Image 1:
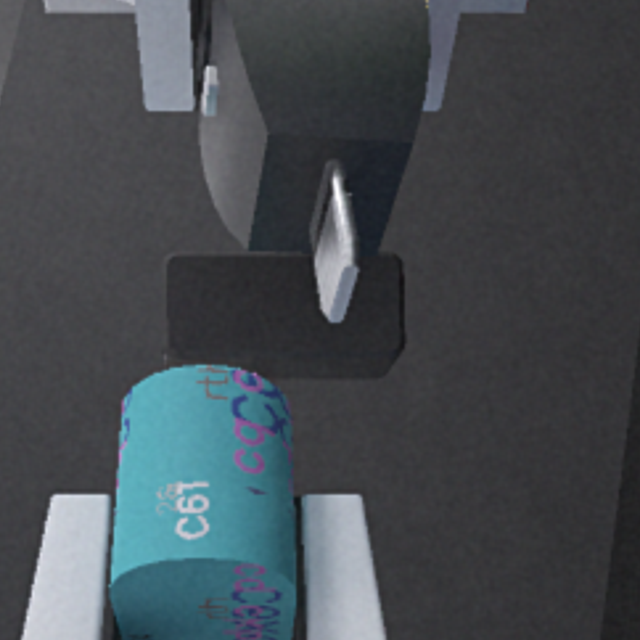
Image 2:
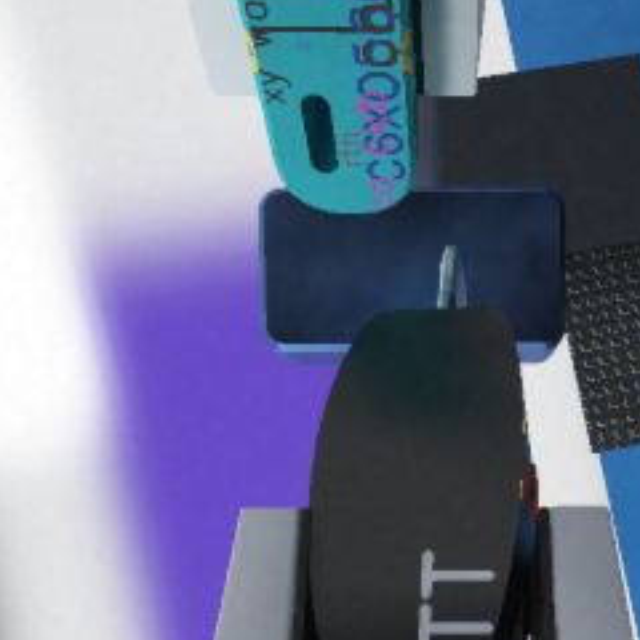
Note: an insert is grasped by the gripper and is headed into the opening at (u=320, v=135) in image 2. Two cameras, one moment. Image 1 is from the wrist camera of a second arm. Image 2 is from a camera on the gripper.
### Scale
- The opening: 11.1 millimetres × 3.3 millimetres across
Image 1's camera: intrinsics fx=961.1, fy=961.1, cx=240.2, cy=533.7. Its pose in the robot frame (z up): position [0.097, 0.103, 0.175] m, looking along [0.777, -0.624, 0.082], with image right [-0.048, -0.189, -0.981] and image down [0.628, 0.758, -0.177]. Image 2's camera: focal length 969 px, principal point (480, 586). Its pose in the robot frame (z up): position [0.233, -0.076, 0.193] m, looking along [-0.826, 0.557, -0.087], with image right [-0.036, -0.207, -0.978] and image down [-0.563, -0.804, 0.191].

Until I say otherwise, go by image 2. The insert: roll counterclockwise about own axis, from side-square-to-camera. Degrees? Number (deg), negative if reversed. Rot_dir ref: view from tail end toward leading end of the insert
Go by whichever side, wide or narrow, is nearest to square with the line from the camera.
11.6
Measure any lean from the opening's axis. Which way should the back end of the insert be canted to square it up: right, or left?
It should be canted right.
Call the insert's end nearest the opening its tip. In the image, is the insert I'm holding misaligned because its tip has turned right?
Yes
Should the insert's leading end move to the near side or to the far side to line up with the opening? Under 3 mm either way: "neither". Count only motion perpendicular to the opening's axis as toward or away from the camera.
near side
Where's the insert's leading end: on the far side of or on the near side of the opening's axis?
far side
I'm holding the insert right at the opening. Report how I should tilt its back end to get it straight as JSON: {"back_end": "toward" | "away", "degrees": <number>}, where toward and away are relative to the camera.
{"back_end": "away", "degrees": 3.1}
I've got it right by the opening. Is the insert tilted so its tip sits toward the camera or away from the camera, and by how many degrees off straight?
Tip away from the camera, 3.1°
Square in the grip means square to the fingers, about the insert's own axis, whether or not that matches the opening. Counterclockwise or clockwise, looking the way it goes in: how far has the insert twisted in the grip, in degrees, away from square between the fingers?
counterclockwise, 7.5 degrees
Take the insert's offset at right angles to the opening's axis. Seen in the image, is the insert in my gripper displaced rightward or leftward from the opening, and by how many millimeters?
Rightward, 16.8 mm
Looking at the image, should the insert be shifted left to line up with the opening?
Yes
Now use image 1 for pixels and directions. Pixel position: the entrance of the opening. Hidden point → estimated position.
(186, 436)
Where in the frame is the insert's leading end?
(342, 295)
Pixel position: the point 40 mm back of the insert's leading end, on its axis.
(299, 45)
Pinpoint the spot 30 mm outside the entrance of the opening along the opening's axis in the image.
(192, 227)
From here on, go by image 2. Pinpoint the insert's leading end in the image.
(455, 267)
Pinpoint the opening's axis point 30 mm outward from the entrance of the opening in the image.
(305, 349)
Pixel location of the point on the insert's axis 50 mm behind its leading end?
(424, 623)
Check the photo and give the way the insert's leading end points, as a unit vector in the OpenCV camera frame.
[0.05, -0.89, 0.44]
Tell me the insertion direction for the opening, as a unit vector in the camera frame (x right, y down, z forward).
[-0.02, -0.92, 0.39]
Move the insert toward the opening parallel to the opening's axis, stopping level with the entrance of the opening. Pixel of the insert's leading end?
(455, 231)
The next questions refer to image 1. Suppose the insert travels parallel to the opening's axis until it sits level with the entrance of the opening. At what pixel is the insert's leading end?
(346, 345)
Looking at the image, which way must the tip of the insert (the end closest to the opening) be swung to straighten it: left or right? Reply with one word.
left
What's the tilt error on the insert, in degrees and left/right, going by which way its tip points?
4.2° right
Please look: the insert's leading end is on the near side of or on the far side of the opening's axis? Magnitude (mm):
near side, 14.8 mm
